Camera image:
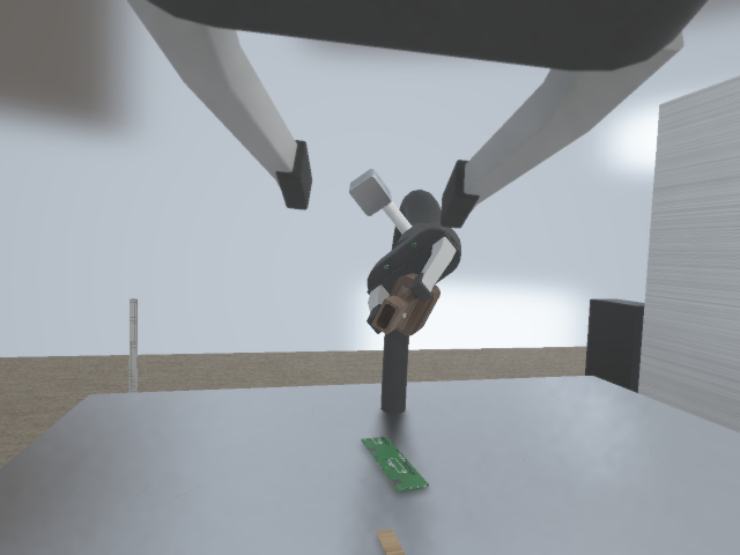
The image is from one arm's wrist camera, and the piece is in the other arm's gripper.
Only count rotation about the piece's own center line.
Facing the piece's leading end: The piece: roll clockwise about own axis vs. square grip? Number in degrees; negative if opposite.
-25.8
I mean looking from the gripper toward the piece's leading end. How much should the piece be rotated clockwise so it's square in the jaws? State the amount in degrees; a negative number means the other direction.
-25.8
